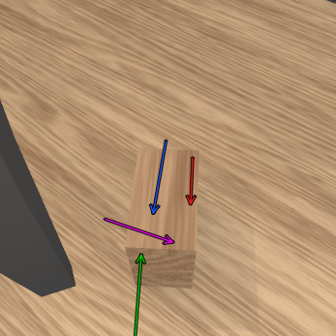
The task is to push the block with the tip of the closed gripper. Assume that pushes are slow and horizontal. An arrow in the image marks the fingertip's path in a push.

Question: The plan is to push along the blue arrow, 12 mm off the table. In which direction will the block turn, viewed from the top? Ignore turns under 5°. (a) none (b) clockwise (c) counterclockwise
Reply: c
